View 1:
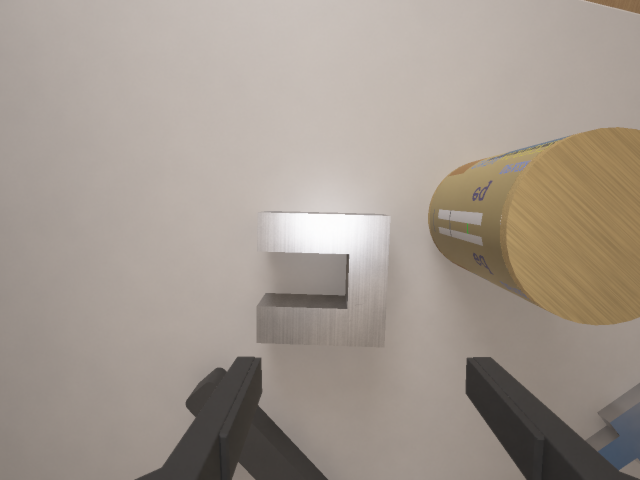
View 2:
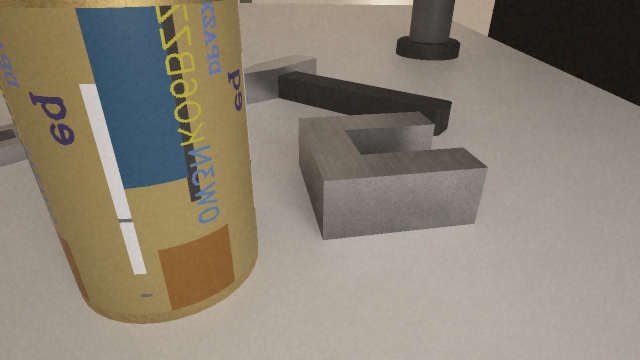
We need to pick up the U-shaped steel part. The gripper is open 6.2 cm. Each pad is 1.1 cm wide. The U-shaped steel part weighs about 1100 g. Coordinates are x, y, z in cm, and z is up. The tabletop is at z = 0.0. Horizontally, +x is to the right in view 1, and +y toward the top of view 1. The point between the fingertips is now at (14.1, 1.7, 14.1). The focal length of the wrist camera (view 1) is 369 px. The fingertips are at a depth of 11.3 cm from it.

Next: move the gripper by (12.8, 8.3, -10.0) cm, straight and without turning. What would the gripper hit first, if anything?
The can

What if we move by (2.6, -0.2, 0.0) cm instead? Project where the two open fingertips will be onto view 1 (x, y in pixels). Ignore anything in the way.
(345, 381) and (550, 382)

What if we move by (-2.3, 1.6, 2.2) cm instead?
(152, 353) and (406, 353)
